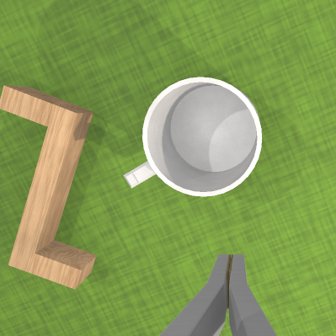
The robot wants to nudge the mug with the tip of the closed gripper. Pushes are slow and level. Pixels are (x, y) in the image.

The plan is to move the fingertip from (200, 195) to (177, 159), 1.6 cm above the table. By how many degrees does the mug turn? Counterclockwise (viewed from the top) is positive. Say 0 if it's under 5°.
-17
